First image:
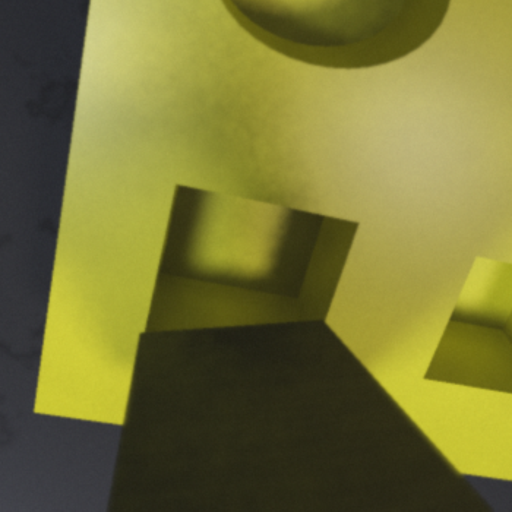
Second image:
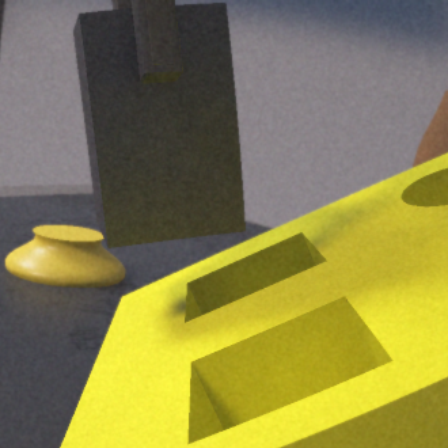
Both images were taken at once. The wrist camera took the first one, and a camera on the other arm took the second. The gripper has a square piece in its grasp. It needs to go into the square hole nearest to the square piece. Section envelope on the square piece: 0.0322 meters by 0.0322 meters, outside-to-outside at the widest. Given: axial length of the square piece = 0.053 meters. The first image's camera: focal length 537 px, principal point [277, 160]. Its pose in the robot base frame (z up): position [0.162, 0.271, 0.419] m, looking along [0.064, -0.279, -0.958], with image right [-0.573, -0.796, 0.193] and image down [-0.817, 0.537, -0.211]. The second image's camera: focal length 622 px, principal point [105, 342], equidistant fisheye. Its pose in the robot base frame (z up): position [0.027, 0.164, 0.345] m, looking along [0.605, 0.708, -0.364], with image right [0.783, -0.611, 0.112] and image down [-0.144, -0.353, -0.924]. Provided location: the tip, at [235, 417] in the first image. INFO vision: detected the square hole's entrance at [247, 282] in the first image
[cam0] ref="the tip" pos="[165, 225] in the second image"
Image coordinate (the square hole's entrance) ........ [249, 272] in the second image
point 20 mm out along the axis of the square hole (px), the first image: [249, 351]
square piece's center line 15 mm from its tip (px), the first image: [246, 466]
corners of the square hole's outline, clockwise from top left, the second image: [187, 282], [301, 232], [327, 260], [184, 323]
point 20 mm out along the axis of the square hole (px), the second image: [216, 202]
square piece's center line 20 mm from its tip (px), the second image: [157, 147]
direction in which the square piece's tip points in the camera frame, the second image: [0.12, 0.92, 0.38]
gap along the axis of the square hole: 20.2 mm
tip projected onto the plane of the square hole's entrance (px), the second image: [199, 295]
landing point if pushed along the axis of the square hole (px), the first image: [236, 340]
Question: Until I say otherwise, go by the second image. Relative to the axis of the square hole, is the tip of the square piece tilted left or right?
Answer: left
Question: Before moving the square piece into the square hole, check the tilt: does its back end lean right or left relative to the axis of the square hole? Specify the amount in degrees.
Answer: 21 degrees right
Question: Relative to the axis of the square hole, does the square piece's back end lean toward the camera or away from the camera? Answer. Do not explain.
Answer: toward
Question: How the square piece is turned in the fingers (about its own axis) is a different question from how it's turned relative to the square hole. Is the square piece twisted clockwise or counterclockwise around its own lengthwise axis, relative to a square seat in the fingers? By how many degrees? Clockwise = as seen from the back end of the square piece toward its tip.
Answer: 0 degrees
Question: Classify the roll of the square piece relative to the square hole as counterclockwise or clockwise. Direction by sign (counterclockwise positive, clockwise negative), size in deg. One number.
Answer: 13
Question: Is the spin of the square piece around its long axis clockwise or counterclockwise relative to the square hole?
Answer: counterclockwise
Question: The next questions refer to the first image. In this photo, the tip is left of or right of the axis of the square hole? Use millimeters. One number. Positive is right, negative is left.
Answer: -2.4
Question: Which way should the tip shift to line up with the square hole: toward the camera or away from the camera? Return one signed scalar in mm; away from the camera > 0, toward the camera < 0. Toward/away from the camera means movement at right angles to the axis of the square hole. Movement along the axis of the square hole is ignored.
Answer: -14.0
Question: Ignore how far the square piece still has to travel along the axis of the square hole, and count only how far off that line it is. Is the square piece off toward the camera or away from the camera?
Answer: away from the camera
